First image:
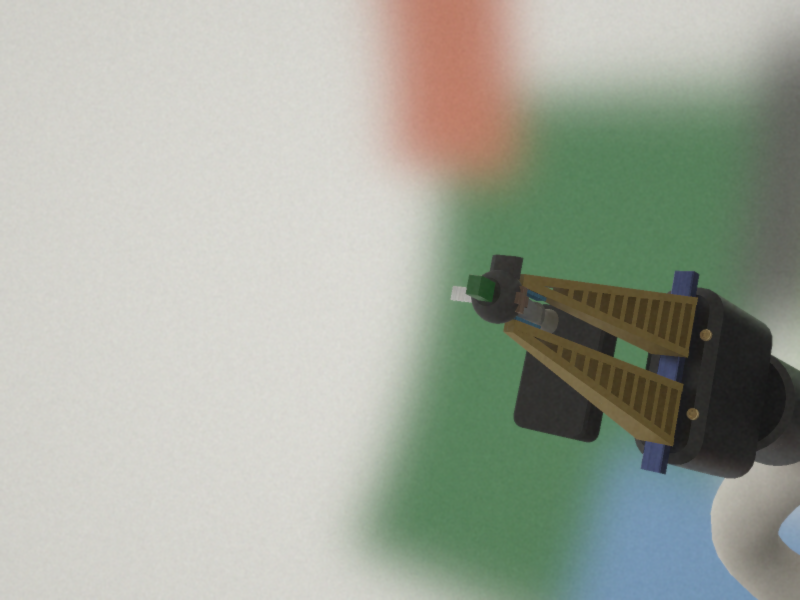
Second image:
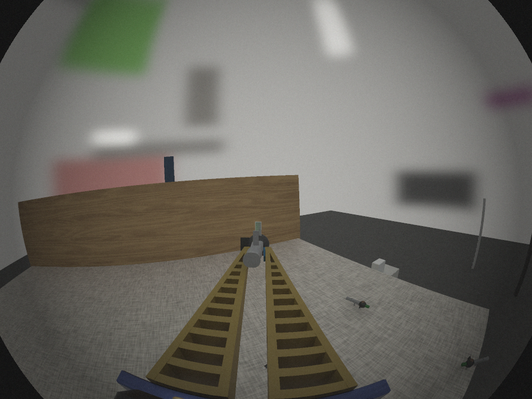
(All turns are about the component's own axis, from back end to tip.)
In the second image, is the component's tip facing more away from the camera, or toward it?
away
